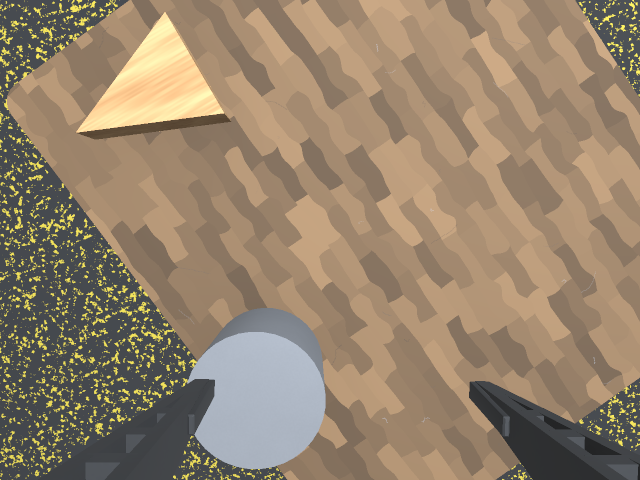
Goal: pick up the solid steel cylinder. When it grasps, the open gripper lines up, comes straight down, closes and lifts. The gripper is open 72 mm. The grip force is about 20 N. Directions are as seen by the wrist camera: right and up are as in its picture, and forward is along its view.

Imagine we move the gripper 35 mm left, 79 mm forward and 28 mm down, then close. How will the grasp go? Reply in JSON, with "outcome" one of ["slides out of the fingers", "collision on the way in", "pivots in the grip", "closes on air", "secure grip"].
{"outcome": "secure grip"}

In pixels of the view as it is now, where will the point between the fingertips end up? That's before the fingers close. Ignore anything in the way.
[256, 394]

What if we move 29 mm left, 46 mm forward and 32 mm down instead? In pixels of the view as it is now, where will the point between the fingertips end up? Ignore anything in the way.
[262, 434]

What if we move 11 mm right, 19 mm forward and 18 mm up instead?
[373, 315]
